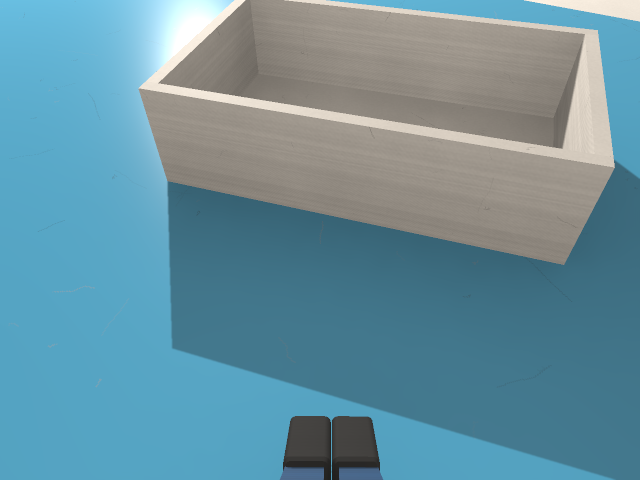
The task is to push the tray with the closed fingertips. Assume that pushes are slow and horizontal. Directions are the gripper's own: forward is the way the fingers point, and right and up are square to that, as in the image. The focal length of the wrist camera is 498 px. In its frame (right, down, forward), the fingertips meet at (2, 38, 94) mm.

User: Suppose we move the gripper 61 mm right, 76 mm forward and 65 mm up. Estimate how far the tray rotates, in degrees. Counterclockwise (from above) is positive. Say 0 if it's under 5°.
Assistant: 32

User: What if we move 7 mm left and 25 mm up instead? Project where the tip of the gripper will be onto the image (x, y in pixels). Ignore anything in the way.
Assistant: (290, 313)
